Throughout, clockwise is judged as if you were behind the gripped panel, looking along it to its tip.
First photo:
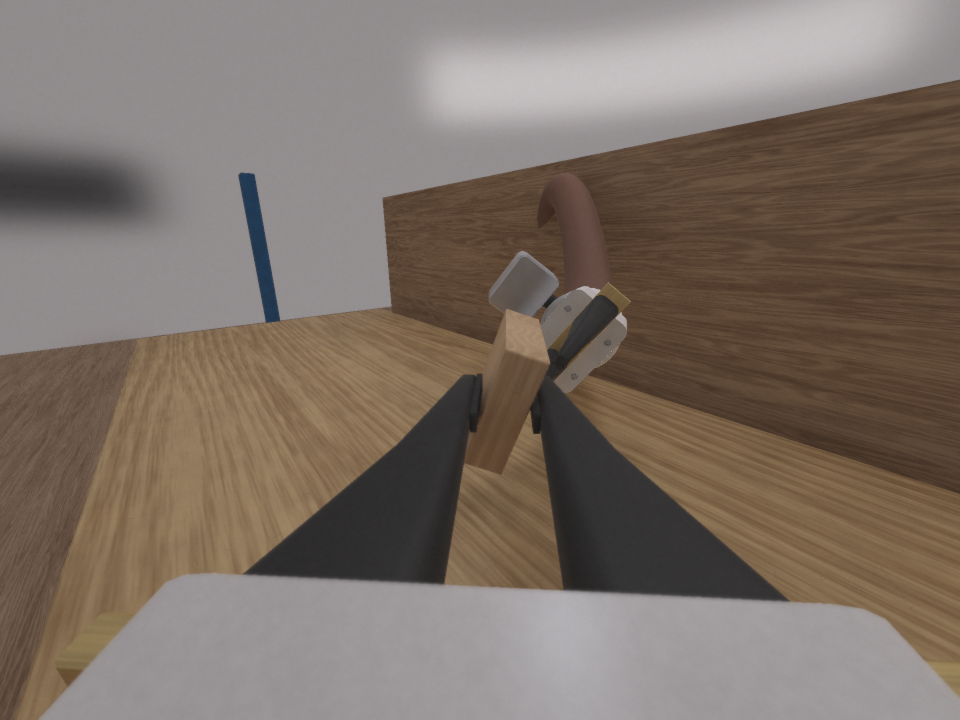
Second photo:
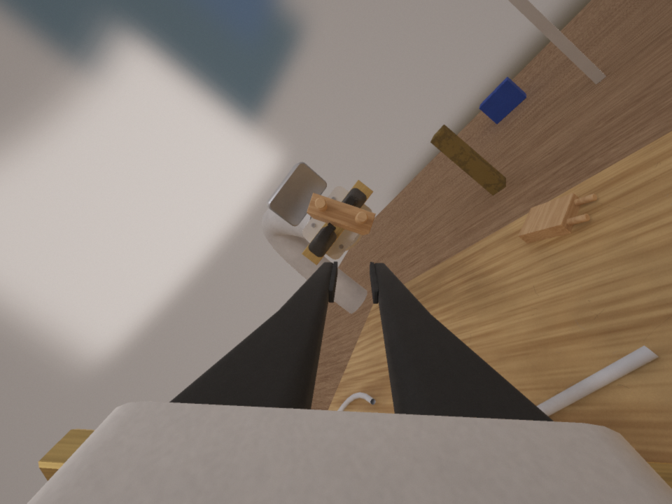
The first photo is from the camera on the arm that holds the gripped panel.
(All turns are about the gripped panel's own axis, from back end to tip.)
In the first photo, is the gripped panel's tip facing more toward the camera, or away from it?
Away

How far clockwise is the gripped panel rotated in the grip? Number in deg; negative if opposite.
19
